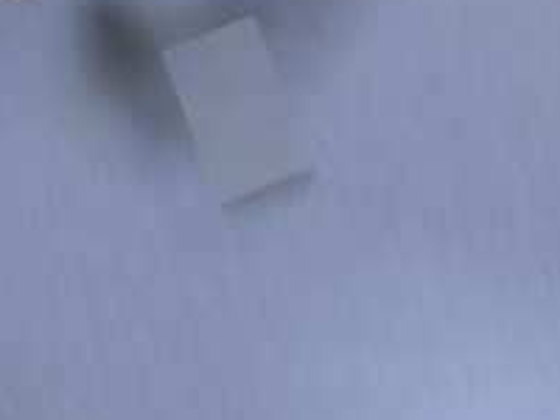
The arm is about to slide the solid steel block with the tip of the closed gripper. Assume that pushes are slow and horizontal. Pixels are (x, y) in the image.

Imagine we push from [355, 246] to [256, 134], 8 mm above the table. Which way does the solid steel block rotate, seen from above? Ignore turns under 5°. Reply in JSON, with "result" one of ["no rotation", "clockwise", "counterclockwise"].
{"result": "no rotation"}
